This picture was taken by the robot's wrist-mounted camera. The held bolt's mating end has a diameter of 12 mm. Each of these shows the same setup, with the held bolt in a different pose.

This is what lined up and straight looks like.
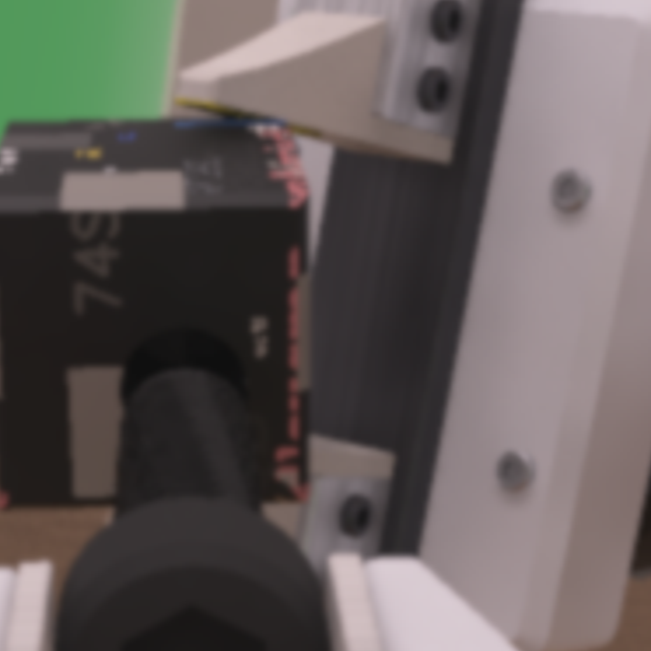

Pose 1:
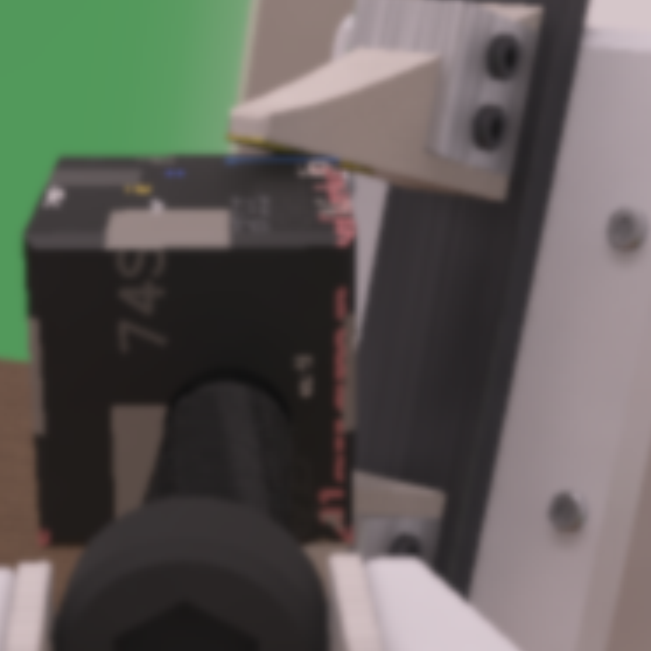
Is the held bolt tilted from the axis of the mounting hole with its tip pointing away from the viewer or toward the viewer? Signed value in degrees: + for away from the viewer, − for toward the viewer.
1

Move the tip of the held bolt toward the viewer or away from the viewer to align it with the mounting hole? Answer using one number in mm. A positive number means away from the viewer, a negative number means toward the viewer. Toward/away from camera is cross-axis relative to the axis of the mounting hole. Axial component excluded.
1.5
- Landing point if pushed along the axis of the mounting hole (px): (228, 414)
